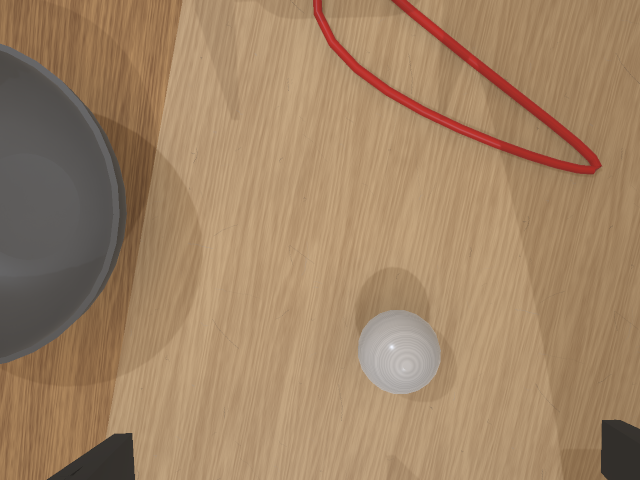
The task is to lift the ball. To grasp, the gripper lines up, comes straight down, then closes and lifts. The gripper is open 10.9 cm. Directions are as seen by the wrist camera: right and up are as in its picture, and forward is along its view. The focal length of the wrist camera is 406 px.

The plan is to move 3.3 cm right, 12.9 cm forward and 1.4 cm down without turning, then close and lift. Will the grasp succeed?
Yes
